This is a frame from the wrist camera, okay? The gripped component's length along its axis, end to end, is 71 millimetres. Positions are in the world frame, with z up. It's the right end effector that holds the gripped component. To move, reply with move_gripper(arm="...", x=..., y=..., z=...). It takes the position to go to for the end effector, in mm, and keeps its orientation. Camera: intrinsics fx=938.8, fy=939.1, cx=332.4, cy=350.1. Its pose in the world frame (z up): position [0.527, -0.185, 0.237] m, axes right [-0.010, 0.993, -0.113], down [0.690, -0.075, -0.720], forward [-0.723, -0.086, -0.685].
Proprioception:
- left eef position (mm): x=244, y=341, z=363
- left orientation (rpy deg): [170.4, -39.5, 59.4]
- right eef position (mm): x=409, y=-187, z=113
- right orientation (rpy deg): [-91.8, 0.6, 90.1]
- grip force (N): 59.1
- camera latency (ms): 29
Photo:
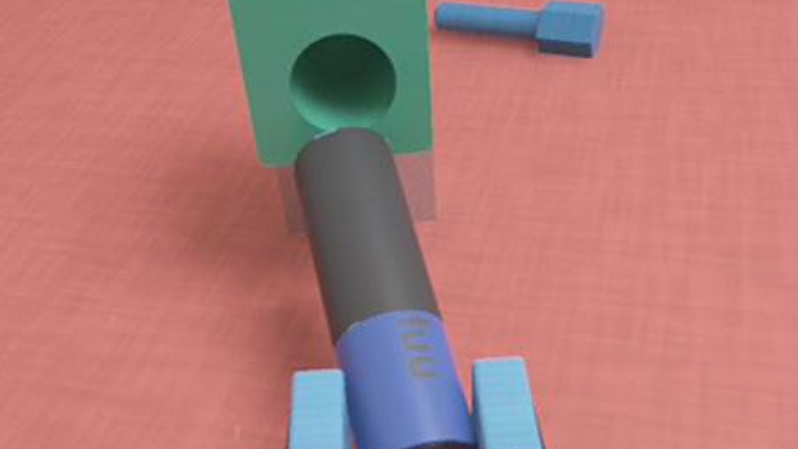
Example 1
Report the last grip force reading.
59.1 N
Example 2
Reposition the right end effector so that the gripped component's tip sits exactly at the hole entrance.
move_gripper(arm="right", x=404, y=-185, z=128)
